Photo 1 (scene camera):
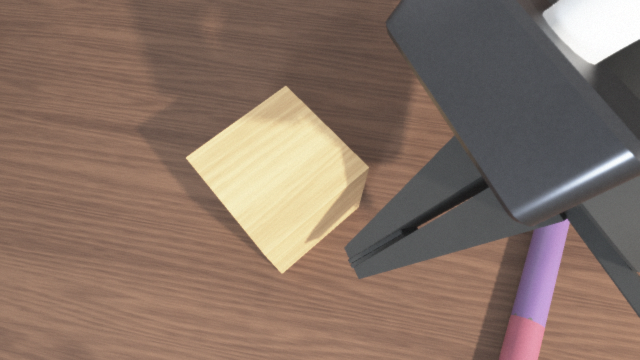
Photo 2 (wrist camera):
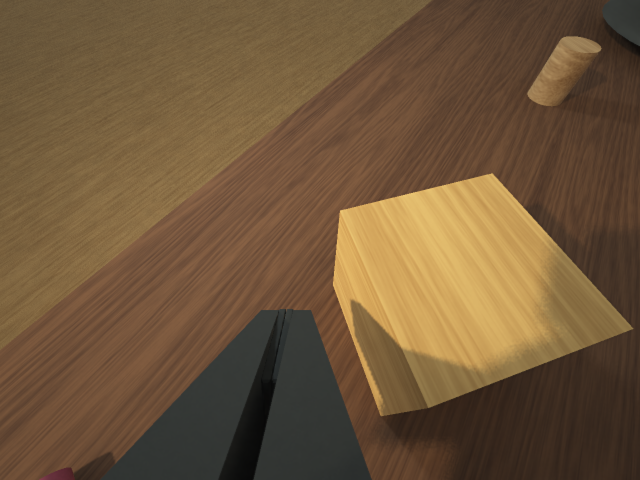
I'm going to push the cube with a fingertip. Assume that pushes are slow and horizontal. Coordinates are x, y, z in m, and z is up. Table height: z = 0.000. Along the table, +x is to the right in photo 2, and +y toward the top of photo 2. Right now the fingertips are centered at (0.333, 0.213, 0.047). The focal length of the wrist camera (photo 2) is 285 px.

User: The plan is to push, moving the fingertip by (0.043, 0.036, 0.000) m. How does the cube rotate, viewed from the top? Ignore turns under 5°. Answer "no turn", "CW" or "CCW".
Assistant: CW

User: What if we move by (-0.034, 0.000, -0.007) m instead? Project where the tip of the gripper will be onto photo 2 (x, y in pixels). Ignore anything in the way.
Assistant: (189, 338)

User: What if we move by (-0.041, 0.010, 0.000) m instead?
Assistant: (165, 302)

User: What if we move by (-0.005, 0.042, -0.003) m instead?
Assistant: (282, 229)

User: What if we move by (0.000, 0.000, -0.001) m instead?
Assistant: (287, 333)

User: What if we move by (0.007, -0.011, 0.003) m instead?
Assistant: (307, 370)

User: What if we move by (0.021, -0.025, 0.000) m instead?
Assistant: (361, 430)

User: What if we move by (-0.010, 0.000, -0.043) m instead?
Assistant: (273, 359)
